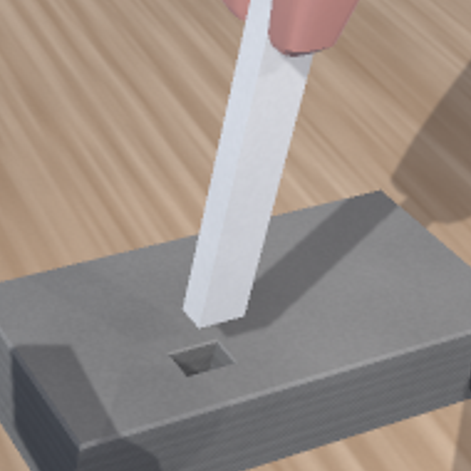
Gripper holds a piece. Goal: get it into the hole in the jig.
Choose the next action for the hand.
It's lined up and straight, so push it straight in.
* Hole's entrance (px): (202, 357)
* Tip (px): (213, 312)
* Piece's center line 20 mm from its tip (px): (242, 192)
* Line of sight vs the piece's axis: 52°
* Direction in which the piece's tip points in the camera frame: [-0.04, 0.73, 0.68]
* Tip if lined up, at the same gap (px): (213, 312)
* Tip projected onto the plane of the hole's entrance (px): (202, 357)
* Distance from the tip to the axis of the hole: 0.0 mm
